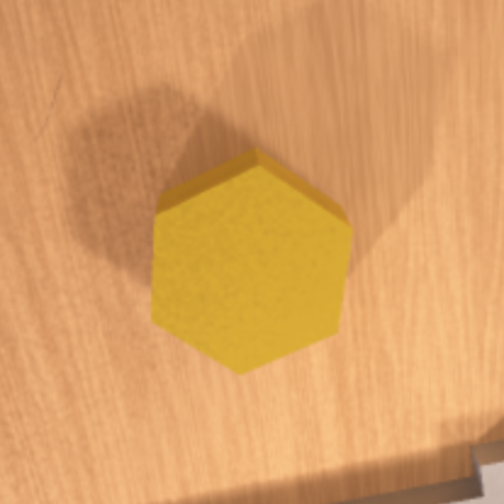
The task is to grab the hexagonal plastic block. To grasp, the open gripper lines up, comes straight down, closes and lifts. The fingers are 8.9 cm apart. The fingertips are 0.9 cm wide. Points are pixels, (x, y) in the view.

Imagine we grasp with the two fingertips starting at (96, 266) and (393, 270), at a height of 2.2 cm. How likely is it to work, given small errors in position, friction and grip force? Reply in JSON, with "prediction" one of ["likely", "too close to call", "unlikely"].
{"prediction": "too close to call"}
